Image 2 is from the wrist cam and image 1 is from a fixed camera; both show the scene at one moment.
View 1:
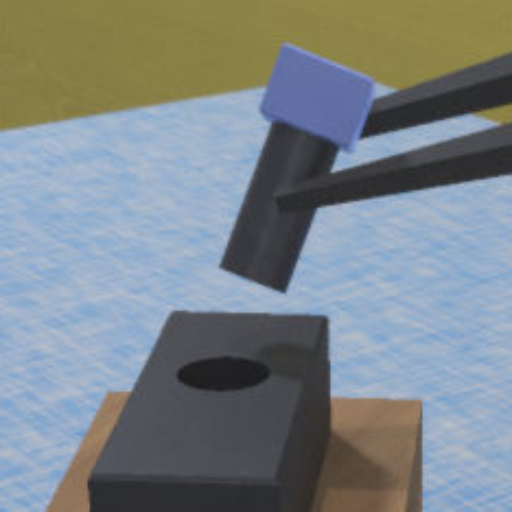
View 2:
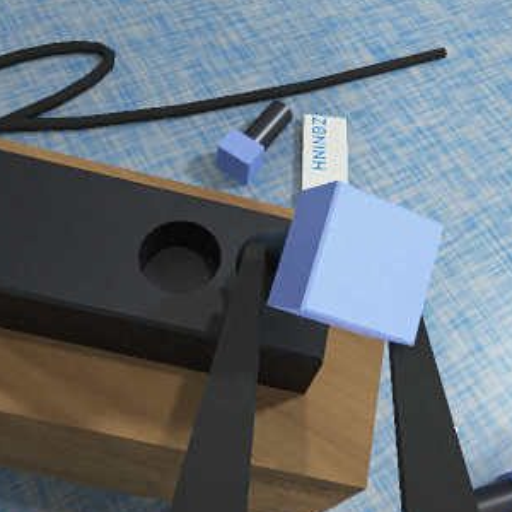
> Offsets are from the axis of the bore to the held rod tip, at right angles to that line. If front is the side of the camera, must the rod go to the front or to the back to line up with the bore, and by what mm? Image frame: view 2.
To the back, 6.7 mm.
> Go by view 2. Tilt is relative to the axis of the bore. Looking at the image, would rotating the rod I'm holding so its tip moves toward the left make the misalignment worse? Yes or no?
Yes
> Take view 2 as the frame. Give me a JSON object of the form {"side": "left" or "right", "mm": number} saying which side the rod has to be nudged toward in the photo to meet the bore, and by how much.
{"side": "left", "mm": 19.4}
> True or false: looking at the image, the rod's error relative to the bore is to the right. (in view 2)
True
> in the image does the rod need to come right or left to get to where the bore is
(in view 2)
left
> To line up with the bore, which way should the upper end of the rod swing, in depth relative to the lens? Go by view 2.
Away from the lens
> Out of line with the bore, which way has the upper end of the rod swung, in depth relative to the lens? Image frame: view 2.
Toward the lens
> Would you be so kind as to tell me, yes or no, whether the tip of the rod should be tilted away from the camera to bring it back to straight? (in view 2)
No
